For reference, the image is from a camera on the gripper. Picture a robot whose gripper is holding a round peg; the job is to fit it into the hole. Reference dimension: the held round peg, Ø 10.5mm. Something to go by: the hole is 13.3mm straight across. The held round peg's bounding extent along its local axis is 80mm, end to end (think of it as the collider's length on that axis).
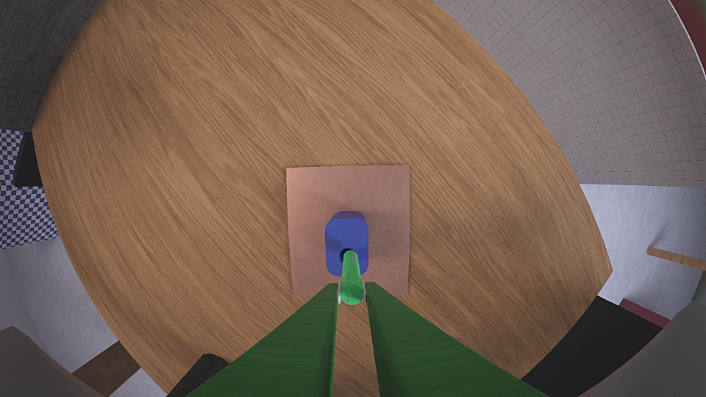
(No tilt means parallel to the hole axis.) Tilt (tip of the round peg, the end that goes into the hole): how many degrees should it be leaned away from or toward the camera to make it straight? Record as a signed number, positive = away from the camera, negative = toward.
-4°
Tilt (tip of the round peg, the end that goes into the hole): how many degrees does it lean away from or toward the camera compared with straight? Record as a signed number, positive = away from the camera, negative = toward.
4°
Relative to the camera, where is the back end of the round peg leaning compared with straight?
Toward the camera
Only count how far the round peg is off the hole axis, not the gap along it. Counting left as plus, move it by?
2 mm
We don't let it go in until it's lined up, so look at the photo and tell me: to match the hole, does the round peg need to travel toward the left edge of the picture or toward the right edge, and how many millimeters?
Toward the left edge, 2 mm
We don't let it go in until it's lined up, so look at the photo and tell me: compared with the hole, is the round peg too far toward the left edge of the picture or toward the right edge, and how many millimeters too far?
Toward the right edge, 2 mm
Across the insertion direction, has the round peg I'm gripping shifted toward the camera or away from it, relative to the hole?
It has shifted toward the camera.
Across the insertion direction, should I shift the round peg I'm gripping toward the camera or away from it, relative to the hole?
I should shift it away from the camera.
